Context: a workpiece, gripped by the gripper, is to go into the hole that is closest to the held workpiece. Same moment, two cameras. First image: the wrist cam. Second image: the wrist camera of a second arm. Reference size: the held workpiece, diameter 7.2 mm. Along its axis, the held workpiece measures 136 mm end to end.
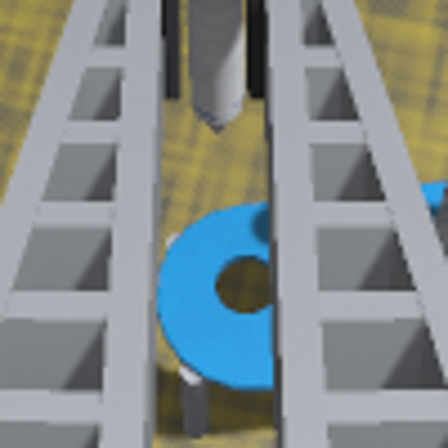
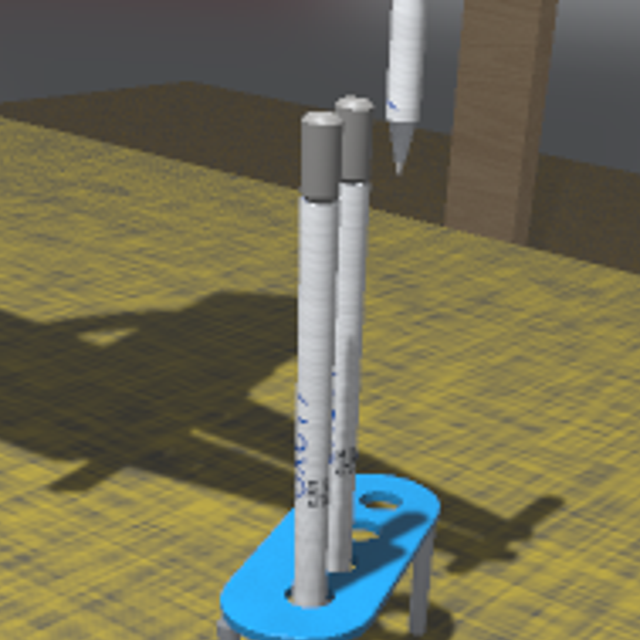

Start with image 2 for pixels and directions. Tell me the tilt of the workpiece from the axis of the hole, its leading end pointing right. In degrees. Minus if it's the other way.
0

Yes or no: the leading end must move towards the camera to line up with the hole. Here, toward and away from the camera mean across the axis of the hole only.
Yes

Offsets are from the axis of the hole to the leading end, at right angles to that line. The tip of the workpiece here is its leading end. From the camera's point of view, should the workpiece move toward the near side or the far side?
Toward the near side.

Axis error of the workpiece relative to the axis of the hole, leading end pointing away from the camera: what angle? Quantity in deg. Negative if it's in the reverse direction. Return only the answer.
0
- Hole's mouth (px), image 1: [246, 284]
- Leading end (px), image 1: [217, 132]
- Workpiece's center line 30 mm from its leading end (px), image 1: [215, 38]
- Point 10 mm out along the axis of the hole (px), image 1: [247, 265]
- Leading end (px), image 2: [398, 174]
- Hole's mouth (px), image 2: [380, 500]
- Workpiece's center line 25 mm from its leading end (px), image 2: [407, 41]
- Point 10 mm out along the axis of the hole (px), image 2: [383, 463]
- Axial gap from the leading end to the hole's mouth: 74.1 mm
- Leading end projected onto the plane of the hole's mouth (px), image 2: [378, 490]
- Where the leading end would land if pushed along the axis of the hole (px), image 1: [217, 300]
